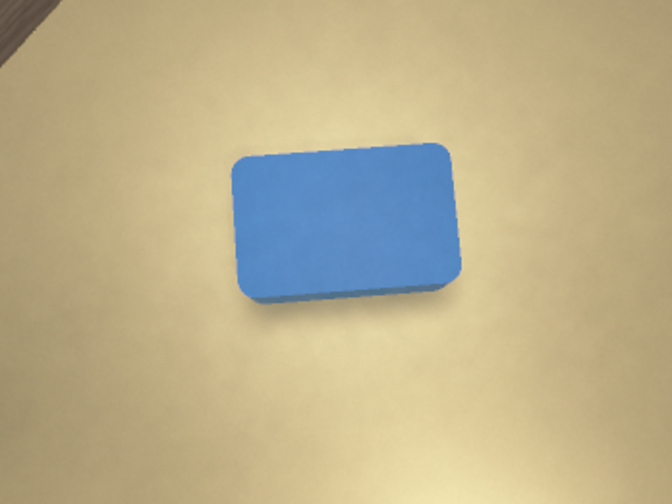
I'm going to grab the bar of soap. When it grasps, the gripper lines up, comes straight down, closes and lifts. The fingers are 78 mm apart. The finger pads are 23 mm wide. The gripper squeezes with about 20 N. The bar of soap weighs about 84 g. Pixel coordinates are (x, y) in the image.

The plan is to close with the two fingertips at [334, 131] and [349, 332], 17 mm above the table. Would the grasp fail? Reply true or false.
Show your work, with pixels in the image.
Way in: clear.
The fingers overlap it by 7 mm from their tips.
Width at the pads: 52 mm
Once gripped, the pads press on it head-on.
Weight: about 84 g
Center of mass: [345, 226], 2 mm horizontally from the middle of where it's gripped
The pads can hold that.
Answer: false
